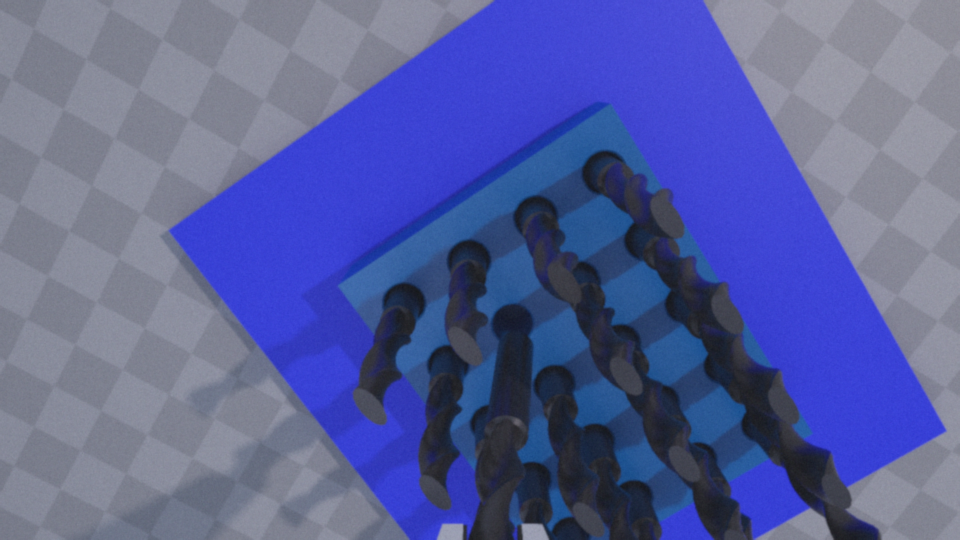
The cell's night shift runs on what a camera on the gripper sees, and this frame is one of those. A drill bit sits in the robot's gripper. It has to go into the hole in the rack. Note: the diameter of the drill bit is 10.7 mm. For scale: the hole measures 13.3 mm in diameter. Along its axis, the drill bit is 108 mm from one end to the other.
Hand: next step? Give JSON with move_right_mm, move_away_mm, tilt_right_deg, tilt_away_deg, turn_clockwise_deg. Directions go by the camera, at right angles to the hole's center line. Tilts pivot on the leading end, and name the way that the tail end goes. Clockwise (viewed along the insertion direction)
{"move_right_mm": -0.1, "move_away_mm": -0.1, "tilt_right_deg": 7, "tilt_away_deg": -6, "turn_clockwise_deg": 0}
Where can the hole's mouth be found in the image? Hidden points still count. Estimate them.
[512, 324]
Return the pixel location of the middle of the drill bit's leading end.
[516, 345]
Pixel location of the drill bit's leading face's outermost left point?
[501, 347]
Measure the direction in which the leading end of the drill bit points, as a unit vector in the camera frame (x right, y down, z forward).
[0.09, -0.36, 0.93]
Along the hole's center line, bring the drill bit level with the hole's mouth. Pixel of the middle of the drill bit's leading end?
[512, 324]
